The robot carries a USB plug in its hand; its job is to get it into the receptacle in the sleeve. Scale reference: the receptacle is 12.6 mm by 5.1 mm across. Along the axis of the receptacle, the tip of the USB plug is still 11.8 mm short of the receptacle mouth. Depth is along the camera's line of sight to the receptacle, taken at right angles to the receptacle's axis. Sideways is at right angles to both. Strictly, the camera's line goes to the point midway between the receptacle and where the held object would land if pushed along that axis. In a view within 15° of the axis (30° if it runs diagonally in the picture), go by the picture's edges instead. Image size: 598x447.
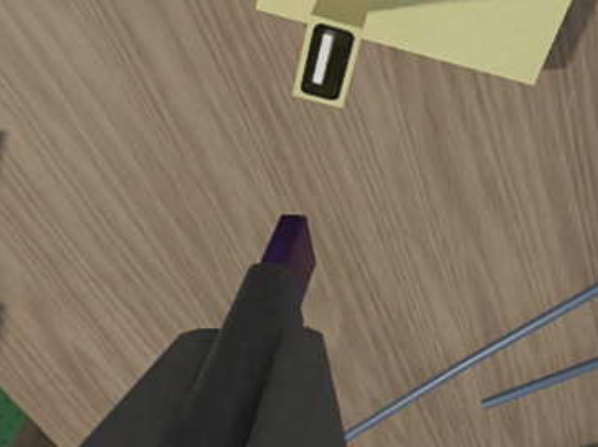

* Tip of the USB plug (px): [299, 238]
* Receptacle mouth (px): [326, 63]
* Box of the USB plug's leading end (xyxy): [280, 213, 317, 262]
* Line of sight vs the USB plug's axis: 49 deg
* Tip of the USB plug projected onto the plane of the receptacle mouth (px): [312, 193]
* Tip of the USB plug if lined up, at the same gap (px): [313, 102]
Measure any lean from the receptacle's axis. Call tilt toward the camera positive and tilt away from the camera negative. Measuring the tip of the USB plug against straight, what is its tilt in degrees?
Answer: +2°
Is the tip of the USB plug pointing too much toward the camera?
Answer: Yes
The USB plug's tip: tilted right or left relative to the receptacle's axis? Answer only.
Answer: Right
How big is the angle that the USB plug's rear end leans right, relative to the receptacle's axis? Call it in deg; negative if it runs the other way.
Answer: -4
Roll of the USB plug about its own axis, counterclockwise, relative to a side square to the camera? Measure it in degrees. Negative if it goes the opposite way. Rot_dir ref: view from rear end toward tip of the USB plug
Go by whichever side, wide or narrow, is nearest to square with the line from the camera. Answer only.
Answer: 24
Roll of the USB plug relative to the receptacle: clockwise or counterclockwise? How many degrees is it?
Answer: Counterclockwise, 19 deg
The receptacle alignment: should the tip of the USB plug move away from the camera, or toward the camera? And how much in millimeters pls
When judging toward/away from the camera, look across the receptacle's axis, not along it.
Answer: Toward, 29 mm
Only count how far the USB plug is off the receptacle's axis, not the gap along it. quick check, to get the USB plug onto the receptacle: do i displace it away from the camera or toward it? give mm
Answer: toward the camera, 29 mm
